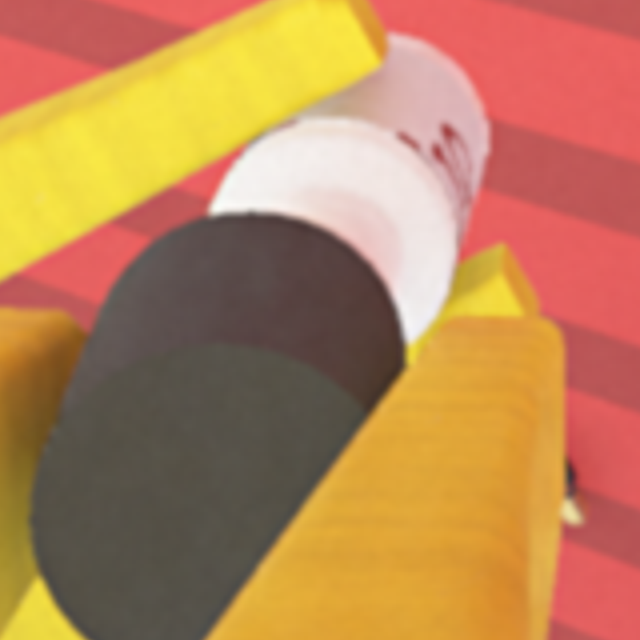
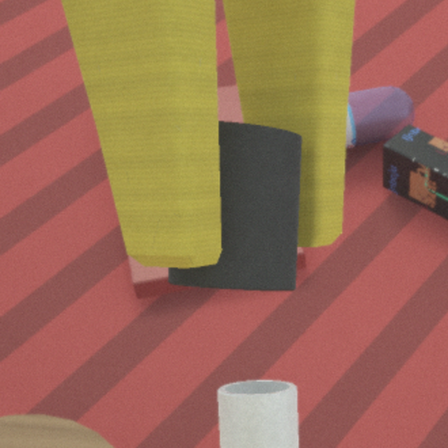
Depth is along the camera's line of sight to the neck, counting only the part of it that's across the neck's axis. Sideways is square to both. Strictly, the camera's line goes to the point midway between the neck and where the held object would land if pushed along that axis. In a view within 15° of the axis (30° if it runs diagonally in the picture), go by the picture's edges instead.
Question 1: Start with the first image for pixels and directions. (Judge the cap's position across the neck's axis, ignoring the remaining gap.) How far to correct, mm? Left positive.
-1.6 mm

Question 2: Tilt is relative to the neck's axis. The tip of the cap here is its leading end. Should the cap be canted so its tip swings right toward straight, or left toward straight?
Right

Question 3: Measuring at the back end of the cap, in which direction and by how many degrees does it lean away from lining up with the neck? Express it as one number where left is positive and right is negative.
-5°

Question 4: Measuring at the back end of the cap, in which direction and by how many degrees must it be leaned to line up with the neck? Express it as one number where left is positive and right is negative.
+5°

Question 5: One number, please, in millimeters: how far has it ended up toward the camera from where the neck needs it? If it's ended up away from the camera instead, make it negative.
+3.6 mm
